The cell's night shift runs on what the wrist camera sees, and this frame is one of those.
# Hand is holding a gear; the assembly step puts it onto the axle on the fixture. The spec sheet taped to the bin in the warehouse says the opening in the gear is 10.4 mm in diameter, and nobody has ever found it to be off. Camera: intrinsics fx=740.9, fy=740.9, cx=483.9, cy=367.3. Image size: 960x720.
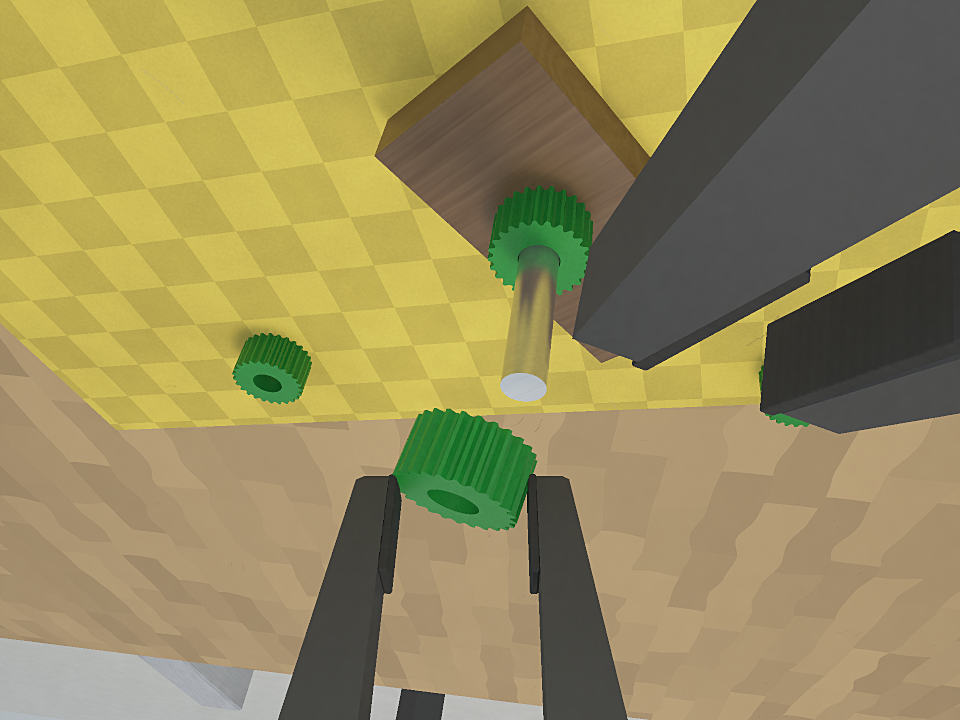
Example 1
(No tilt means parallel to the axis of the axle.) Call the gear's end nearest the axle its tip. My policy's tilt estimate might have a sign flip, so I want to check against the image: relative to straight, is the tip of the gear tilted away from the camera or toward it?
The tip is tilted toward the camera.
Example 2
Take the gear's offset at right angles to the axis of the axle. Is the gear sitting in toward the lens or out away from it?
in
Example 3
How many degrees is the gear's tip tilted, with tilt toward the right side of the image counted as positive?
11°
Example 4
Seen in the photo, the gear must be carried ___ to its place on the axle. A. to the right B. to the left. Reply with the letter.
A
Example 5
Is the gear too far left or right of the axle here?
left
